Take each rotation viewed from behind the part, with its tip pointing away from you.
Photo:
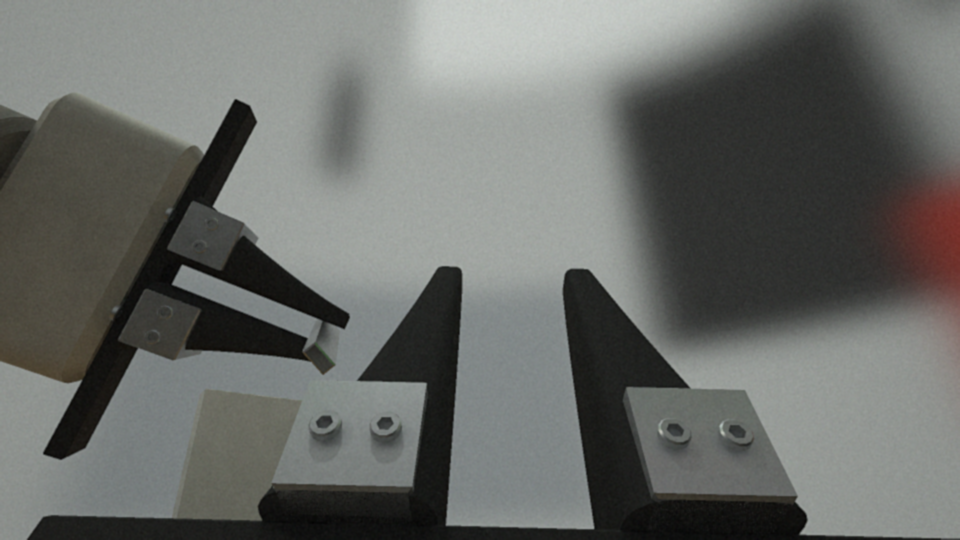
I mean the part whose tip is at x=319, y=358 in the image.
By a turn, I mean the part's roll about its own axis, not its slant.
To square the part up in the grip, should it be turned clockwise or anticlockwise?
clockwise

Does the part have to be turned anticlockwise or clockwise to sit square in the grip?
clockwise
